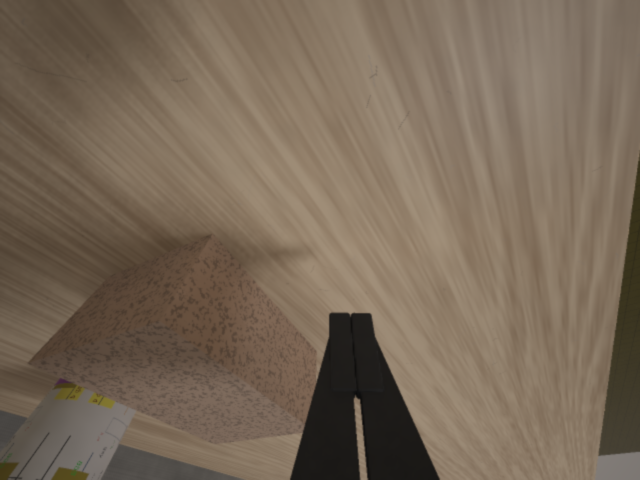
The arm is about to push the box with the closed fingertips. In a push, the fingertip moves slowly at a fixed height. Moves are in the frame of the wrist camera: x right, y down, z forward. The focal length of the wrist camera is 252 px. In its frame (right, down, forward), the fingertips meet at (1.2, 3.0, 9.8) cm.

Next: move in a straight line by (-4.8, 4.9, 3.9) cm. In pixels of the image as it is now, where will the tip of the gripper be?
(252, 386)

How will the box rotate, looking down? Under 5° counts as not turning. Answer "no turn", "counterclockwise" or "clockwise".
clockwise

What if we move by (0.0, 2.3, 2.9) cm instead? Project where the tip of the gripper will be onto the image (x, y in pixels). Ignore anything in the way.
(343, 346)

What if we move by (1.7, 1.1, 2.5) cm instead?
(378, 324)

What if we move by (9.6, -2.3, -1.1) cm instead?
(631, 261)

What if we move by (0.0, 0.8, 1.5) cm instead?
(345, 326)
